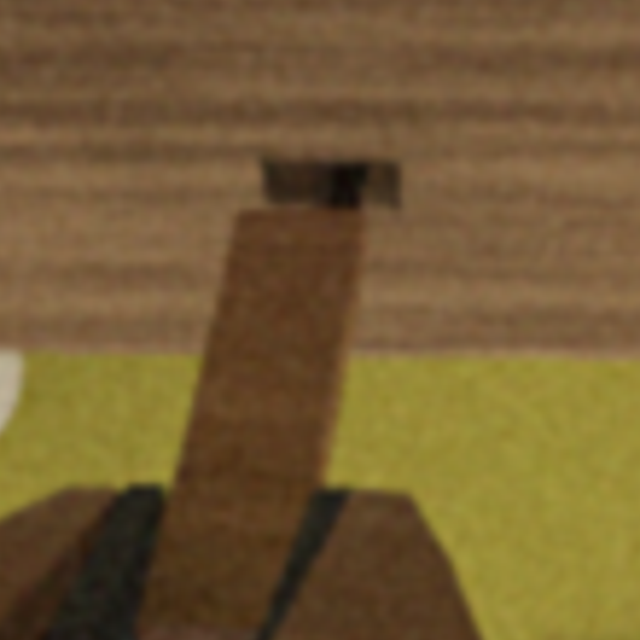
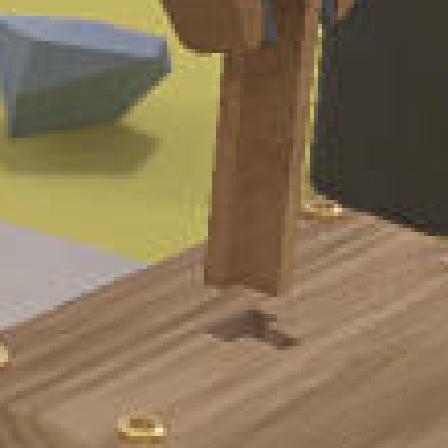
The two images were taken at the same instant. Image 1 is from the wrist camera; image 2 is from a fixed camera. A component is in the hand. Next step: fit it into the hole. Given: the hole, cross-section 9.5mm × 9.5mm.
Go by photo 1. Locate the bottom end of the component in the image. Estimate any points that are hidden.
(308, 260)
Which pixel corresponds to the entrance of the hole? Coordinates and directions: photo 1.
(335, 216)
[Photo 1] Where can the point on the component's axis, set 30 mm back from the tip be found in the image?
(244, 567)
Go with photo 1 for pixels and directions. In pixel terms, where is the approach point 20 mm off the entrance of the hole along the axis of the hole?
(298, 401)
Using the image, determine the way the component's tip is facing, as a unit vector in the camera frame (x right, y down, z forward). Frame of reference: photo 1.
[0.00, -0.64, 0.77]
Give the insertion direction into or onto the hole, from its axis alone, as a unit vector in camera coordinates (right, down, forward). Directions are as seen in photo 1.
[0.00, -0.64, 0.77]
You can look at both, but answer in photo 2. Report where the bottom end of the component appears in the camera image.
(254, 284)
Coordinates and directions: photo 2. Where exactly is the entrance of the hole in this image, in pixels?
(260, 332)
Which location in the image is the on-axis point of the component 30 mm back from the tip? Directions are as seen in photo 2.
(278, 33)
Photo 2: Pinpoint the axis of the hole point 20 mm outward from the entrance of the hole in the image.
(276, 171)
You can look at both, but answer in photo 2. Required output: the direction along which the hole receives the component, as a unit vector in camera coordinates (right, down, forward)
[-0.06, 0.89, 0.45]
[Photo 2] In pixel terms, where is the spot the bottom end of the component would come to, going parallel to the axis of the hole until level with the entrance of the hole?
(249, 332)
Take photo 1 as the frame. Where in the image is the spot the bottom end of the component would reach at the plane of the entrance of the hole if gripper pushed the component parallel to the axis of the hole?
(319, 207)
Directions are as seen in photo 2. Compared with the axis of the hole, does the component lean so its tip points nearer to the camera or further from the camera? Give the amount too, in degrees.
0 degrees
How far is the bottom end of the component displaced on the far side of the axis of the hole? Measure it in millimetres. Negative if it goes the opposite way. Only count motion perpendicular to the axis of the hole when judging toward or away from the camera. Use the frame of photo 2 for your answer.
-0.4
